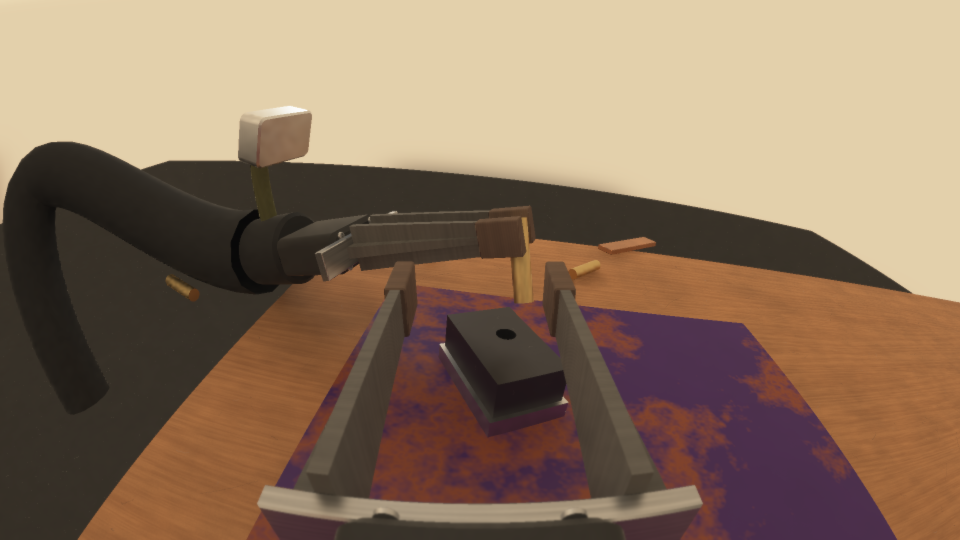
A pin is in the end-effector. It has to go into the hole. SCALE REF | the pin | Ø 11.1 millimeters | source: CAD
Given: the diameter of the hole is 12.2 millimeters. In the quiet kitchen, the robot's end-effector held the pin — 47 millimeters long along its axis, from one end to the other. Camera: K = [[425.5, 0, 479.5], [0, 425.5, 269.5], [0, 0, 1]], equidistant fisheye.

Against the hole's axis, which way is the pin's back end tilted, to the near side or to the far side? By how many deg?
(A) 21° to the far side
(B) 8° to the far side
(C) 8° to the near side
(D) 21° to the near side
A
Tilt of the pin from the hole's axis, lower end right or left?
right
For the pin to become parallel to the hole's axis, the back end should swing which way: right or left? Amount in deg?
13° right
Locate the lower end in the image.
(523, 302)
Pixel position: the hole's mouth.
(506, 334)
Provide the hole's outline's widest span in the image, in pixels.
21
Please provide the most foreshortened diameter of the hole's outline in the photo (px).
11
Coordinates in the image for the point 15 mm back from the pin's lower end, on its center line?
(521, 275)
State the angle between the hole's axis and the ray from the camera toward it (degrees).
59
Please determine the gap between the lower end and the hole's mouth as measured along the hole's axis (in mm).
23.4
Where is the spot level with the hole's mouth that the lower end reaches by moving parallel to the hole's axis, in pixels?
(518, 337)
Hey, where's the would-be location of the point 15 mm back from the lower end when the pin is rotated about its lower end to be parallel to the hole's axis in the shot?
(527, 277)
